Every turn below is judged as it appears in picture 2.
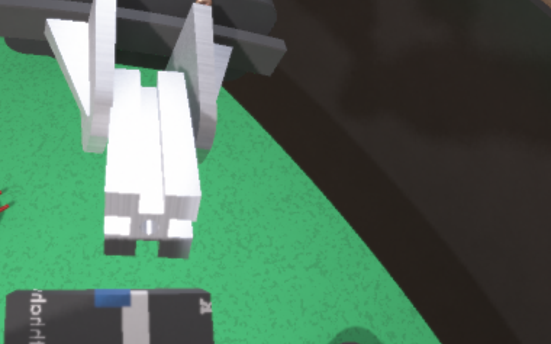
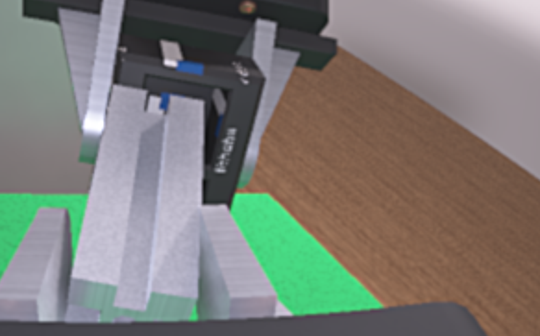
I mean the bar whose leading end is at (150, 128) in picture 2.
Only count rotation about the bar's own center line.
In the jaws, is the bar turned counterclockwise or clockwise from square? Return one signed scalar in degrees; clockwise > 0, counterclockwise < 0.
+9

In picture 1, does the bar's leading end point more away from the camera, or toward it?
toward
